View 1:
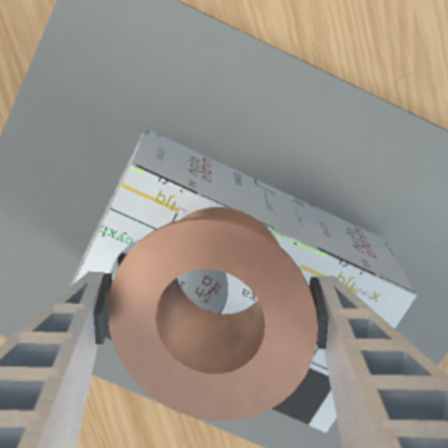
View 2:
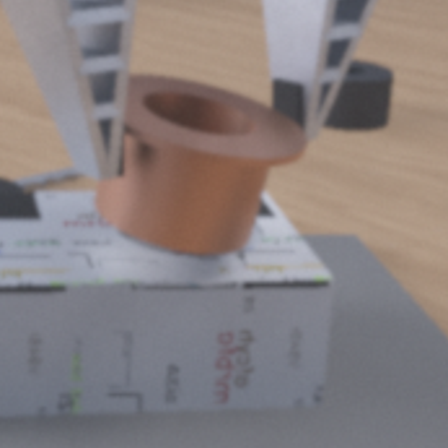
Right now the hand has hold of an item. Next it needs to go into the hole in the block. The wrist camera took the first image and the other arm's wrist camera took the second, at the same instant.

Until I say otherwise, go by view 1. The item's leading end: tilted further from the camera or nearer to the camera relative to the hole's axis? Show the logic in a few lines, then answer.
Leading end at (221, 270)
20 mm back along its center line: (212, 308)
If it were straight, that would be at (222, 317)
The difference has a component of 7.8 px nearer to the camera
At about 3.47 px/mm, that's 7.8 / 3.47 = 2.2 mm
Its back end leans asin(2.2 / 20) = 6° that way, so its leading end points further from the camera
So: further
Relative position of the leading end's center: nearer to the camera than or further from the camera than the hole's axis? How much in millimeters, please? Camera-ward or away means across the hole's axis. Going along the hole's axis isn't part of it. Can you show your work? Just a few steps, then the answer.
View 1: leading end at (221, 270), hole at (168, 288)
View 2: leading end at (172, 216), hole at (188, 226)
Let g be the gap along the axis, d the offset away from view 1's camera, and s the offset to the right in view 1
s ≈ 15.6 mm
In view 1 it looks -6.6 mm out along the axis: 0.58 g + 0.81 d - 0.06 s = -6.6
In view 2 it looks 1.9 mm out along the axis: 0.93 g + 0.3 d - 0.22 s = 1.9
Solving: g = 10.4 mm, d = -14.4 mm
So: nearer, 14.4 mm
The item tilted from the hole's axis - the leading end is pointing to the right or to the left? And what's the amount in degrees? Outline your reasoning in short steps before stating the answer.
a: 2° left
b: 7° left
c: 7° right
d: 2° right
Leading end at (221, 270)
20 mm back along its center line: (212, 308)
If it were straight, that would be at (222, 317)
The difference has a component of 10.2 px to the left
At about 3.97 px/mm, that's 10.2 / 3.97 = 2.6 mm
Its back end leans asin(2.6 / 20) = 7° that way, so its leading end points to the right
So: c
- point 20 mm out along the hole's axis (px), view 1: (162, 333)
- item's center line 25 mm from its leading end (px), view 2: (197, 118)
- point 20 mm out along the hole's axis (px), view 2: (193, 151)
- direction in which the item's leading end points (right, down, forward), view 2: [-0.20, 0.93, 0.31]
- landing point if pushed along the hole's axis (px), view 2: (169, 257)
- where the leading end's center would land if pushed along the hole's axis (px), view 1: (220, 250)
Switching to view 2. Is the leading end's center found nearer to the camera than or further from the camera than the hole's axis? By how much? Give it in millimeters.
nearer, 20.9 mm
